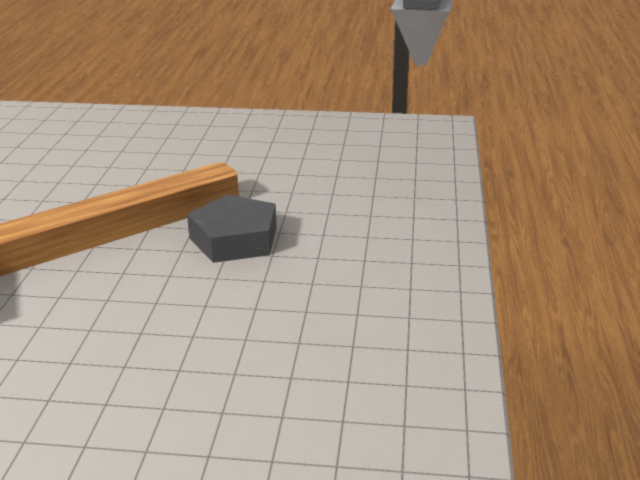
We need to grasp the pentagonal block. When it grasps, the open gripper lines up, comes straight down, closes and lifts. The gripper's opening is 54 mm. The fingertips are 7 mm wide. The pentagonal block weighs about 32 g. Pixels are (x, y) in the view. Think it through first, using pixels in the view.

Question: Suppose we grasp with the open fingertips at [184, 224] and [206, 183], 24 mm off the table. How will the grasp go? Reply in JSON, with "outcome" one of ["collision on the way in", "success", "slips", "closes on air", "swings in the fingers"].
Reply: Way in: clear.
Between the pads: nothing. They close 7 mm short of it.
Answer: {"outcome": "closes on air"}
